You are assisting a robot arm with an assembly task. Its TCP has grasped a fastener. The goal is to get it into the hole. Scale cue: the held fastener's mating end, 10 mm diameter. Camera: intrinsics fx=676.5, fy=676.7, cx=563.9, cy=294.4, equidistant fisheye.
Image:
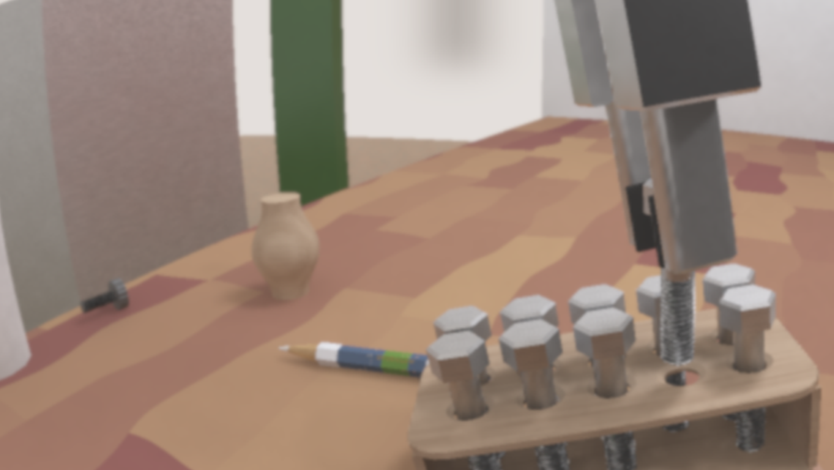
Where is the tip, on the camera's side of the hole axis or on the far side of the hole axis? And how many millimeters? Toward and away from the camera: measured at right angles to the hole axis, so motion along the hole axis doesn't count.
Camera's side, 5 mm

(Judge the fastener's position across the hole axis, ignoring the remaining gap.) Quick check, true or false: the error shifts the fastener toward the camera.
True

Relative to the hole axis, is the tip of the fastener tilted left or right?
Left

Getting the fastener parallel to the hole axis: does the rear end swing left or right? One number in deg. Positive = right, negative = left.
-4.5

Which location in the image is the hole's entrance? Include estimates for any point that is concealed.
(681, 373)

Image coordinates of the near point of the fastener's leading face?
(677, 366)

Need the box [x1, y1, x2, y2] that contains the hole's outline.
[663, 364, 699, 382]

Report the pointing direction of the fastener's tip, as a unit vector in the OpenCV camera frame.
[0.07, 0.89, 0.45]

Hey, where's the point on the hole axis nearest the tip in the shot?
(679, 348)

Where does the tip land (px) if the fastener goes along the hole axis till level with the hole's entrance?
(679, 382)
